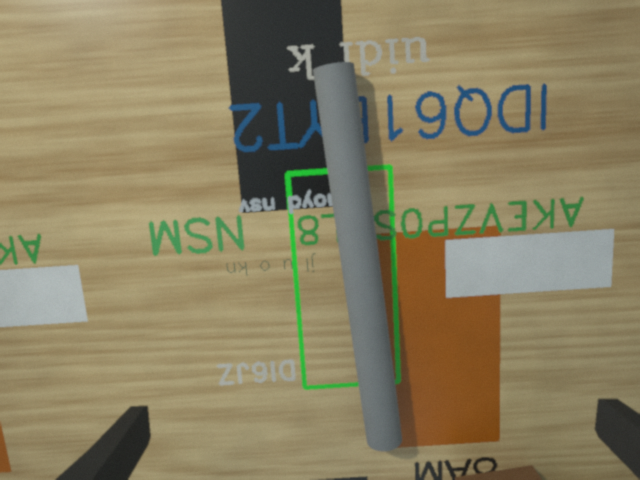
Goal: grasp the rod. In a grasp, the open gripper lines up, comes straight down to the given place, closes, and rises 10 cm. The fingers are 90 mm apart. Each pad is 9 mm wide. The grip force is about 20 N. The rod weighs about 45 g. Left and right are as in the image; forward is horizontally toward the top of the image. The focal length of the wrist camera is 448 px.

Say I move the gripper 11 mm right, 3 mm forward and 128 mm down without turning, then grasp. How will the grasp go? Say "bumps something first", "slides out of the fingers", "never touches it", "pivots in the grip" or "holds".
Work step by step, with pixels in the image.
Open fingertips: (271, 261) and (457, 258)
Their height above the table: 9 mm
Way in: clear.
The fingers overlap it by 9 mm from their tips.
Width at the pads: 18 mm
Once gripped, the pads press on it about 10° from head-on.
Weight: about 45 g
Center of mass: (360, 268), 4 mm horizontally from the middle of where it's gripped
The pads can hold that.
Answer: holds

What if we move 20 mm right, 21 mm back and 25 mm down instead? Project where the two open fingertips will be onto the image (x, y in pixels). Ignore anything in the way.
(266, 438) and (604, 432)

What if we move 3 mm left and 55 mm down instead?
(203, 321) and (483, 317)

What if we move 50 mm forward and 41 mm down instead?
(192, 166) and (525, 161)

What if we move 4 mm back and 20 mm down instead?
(180, 386) and (545, 381)
